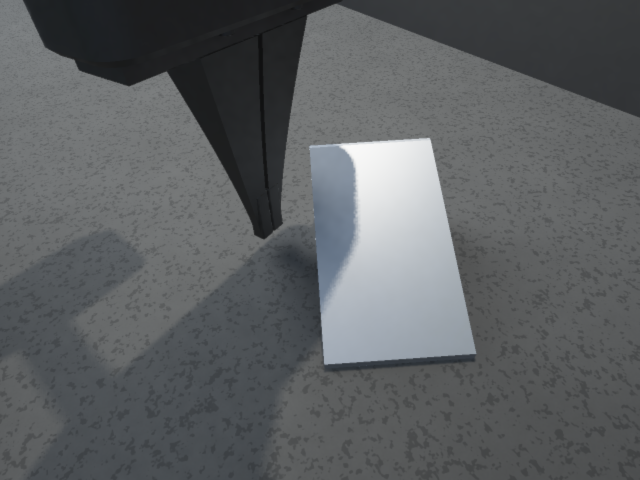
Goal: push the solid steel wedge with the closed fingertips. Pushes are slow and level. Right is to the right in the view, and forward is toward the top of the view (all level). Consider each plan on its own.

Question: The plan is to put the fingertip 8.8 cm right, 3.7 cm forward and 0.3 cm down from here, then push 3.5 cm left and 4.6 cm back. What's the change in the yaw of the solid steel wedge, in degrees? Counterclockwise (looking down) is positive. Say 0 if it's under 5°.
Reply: 0

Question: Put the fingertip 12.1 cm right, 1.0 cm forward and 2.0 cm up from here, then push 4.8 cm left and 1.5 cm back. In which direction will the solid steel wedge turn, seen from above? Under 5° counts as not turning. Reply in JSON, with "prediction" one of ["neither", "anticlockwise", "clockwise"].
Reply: {"prediction": "neither"}

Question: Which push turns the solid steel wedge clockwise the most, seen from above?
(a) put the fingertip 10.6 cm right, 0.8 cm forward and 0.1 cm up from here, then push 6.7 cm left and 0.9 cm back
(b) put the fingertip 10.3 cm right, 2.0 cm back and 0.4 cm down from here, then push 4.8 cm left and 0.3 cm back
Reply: (b)
